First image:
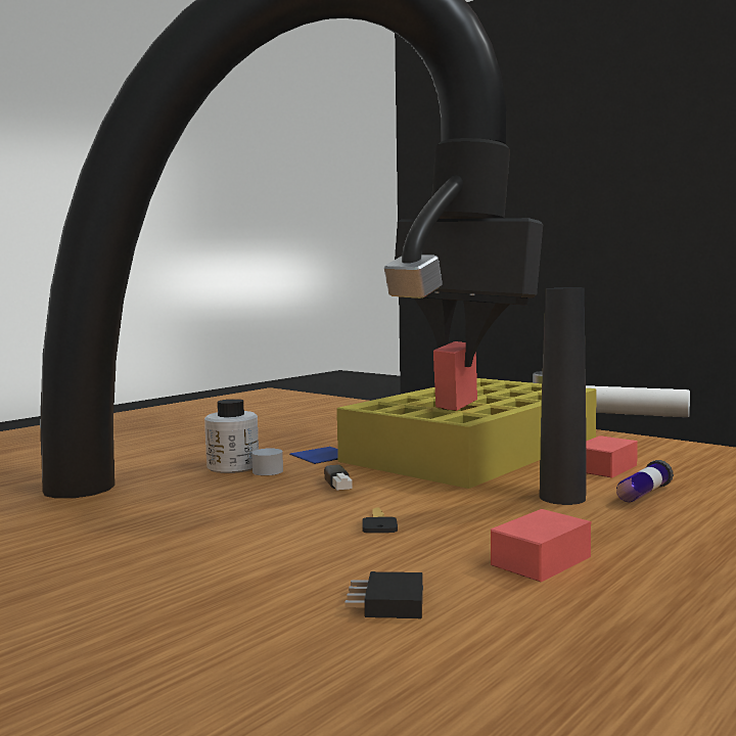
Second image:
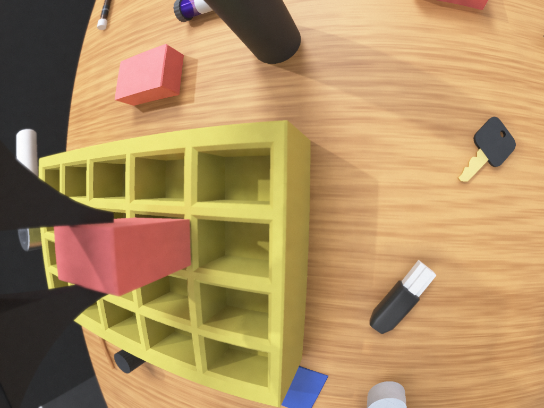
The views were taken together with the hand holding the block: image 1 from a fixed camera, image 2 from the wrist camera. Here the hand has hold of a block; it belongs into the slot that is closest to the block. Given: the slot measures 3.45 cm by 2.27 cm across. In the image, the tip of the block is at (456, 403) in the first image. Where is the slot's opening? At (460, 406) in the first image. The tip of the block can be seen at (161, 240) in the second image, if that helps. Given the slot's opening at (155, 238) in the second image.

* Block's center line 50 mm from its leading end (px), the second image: (80, 257)
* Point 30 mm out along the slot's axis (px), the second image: (108, 249)

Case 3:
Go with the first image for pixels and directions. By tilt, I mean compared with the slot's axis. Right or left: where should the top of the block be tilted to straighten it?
right
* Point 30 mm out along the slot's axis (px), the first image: (460, 371)
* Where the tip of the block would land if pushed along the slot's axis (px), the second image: (165, 239)
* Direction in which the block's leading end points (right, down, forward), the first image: [0.07, 0.96, 0.26]
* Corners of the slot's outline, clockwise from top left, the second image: (132, 214), (181, 218), (183, 266), (134, 255)

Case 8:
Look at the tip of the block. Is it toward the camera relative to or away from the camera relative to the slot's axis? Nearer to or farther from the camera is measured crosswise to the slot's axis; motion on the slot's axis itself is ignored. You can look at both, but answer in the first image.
Toward
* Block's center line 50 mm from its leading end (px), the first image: (454, 346)
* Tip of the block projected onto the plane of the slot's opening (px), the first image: (456, 407)

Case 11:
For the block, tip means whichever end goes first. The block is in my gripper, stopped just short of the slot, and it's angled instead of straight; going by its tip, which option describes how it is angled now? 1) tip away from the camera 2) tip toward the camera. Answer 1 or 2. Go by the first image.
1

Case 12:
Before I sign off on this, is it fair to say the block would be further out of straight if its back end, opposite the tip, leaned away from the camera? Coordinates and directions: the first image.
No
